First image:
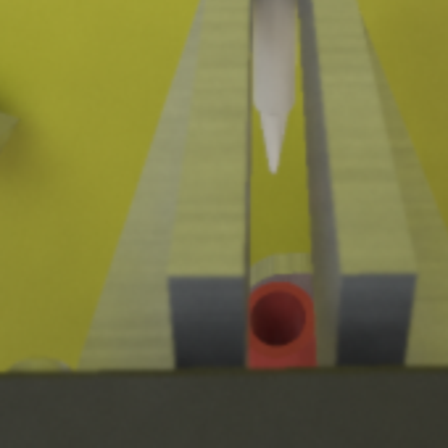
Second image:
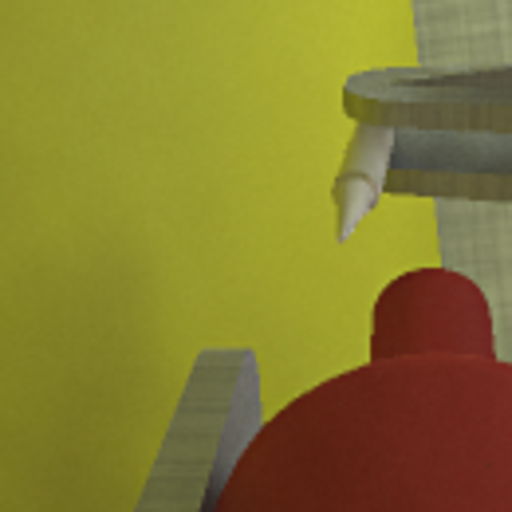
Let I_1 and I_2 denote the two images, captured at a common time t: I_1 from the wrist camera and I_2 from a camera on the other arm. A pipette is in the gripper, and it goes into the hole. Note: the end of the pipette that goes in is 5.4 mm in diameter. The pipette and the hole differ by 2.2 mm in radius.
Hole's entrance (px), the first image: (277, 318)
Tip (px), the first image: (273, 170)
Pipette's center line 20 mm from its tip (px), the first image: (274, 87)
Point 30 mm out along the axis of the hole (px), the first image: (264, 191)
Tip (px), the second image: (341, 239)
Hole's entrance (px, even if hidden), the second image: (431, 319)
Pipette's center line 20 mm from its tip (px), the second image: (357, 187)
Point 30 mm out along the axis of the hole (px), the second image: (428, 206)
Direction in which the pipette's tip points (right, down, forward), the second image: [-0.06, 0.36, -0.93]
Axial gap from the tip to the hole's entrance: 21.9 mm
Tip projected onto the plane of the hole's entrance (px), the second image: (330, 327)
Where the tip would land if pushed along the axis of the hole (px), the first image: (282, 257)
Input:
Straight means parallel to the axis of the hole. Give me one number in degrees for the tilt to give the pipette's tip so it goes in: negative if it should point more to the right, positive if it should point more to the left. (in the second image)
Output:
-4°
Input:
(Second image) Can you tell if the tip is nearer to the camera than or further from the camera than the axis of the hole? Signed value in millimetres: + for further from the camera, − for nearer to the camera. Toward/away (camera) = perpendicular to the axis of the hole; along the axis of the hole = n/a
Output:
1.6
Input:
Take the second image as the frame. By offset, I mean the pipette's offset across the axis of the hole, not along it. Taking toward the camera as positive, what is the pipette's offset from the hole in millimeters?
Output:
-1.6 mm
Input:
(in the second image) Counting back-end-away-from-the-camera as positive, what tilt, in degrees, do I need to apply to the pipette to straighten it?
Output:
-4 degrees
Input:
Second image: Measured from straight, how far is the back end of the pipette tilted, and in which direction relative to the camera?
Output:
4°, away from the camera
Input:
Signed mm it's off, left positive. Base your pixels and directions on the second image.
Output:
11.4 mm
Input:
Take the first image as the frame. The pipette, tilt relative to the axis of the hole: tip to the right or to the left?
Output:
Left
